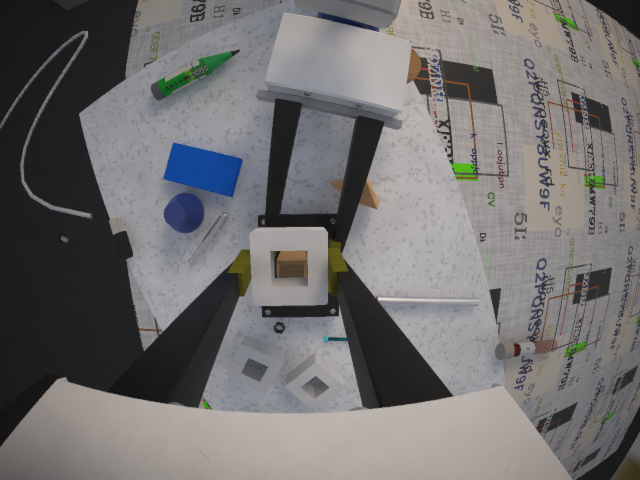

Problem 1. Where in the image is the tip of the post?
(291, 276)
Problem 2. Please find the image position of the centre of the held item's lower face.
(290, 261)
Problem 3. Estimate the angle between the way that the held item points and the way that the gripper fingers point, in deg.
8.2°
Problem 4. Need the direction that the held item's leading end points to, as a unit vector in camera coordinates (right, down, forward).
[-0.04, -0.12, 0.99]
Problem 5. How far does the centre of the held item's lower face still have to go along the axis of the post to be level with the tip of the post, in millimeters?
Can't tell exactly when looking along the axis: roughly 0 to 8 mm. A look from the side would help.
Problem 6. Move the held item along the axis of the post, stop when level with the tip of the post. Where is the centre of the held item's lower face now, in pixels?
(290, 260)
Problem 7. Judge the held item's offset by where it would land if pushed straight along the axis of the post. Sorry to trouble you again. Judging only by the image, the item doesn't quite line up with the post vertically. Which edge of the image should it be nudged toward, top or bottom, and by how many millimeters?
Bottom, 10 mm
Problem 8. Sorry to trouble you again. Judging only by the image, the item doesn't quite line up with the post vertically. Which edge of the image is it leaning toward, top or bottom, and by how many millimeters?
Top, 10 mm
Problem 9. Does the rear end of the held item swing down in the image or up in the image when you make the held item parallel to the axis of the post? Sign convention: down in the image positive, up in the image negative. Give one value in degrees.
0.0
